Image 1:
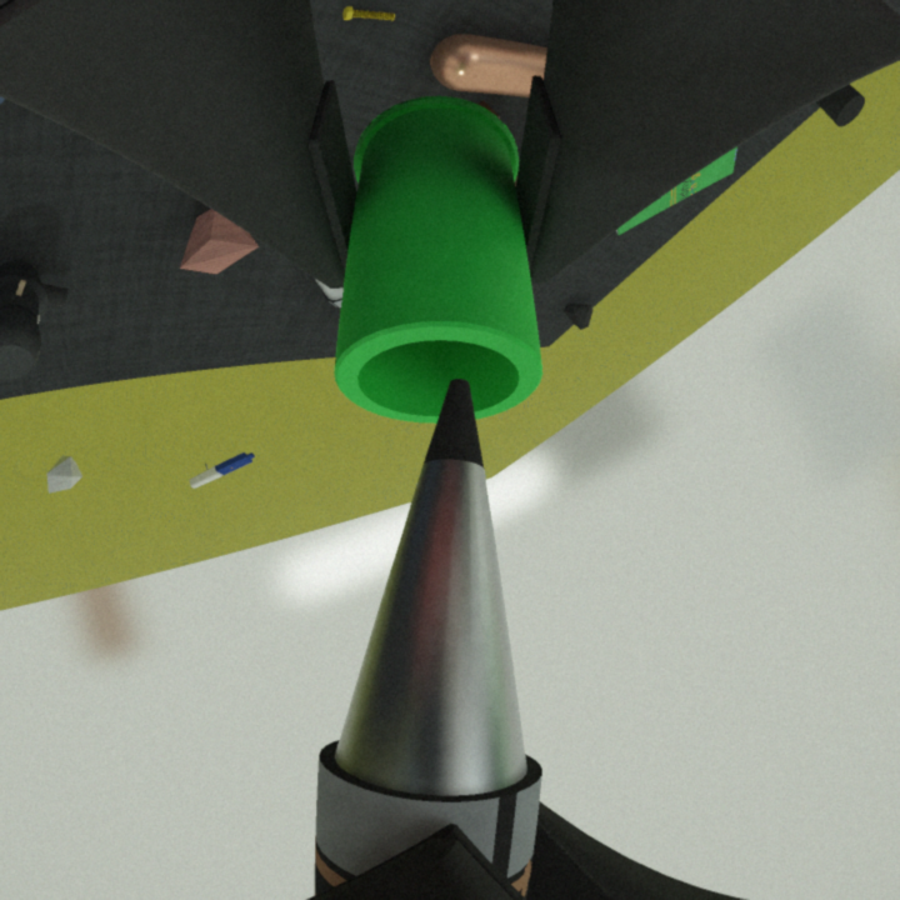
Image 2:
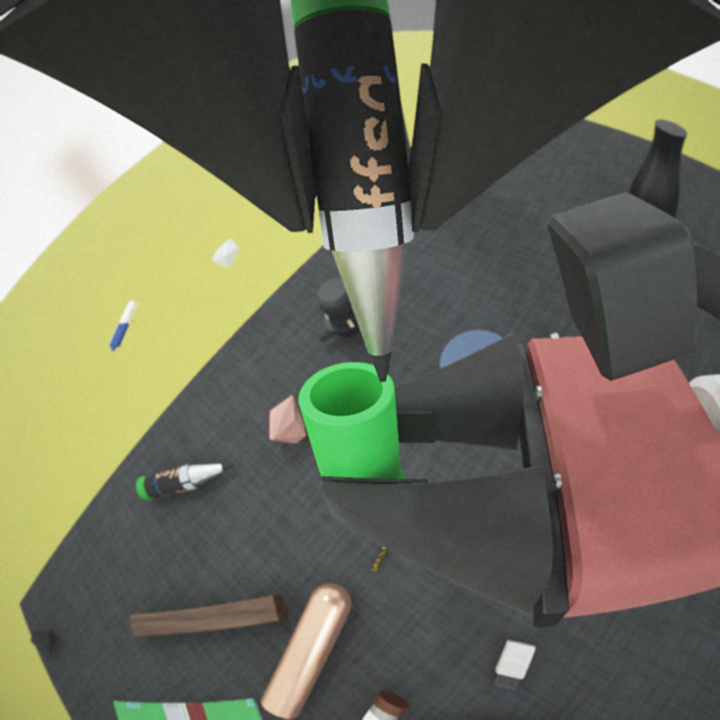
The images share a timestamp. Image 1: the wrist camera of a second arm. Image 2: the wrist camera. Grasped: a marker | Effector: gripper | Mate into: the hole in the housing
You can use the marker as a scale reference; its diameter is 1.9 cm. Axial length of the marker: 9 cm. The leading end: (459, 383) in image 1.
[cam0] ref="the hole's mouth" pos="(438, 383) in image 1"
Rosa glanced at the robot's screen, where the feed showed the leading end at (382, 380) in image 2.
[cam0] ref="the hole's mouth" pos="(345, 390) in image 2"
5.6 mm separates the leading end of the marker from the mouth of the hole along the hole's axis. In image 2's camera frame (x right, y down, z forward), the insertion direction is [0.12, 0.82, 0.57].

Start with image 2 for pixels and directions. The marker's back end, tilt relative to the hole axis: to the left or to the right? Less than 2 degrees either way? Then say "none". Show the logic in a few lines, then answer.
Leading end at (382, 380)
50 mm back along its center line: (360, 169)
If it were straight, that would be at (358, 172)
The difference has a component of 3.8 px to the right
At about 5.15 px/mm, that's 3.8 / 5.15 = 0.7 mm
Its back end leans asin(0.7 / 50) = 1° that way, so its leading end points to the left
Answer: none
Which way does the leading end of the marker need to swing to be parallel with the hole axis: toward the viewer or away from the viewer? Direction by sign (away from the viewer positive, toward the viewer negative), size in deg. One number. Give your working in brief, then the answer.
Leading end at (382, 380)
50 mm back along its center line: (360, 169)
If it were straight, that would be at (358, 172)
The difference has a component of 3.5 px away from the viewer
At about 0.74 px/mm, that's 3.5 / 0.74 = 4.7 mm
Its back end leans asin(4.7 / 50) = 5° that way, so its leading end points toward the viewer
Answer: 5
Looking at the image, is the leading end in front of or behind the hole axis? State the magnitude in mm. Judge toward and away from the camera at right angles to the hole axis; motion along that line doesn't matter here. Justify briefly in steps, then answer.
Image 2: leading end at (382, 380), hole at (345, 390)
Image 1: leading end at (459, 383), hole at (438, 383)
Let g be the gap along the axis, d the offset away from image 2's camera, and s the offset to the right in image 2
s ≈ 9.8 mm
In image 2 it looks 0.8 mm out along the axis: 0.77 g + 0.64 d - 0.04 s = 0.8
In image 1 it looks 2.1 mm across the axis (right is positive): -0.96 d - 0.28 s = 2.1
Solving: g = 5.7 mm, d = -5.0 mm
Answer: In front, 5.0 mm
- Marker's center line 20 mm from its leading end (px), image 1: (444, 593)
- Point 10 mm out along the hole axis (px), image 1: (439, 461)
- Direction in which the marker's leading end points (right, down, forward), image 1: [0.07, -0.94, 0.34]
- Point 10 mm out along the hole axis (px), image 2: (340, 360)
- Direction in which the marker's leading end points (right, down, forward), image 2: [0.11, 0.87, 0.49]
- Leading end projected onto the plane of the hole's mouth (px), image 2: (384, 397)
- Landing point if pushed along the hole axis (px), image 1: (457, 335)
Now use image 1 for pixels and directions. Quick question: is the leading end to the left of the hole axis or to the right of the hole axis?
Right
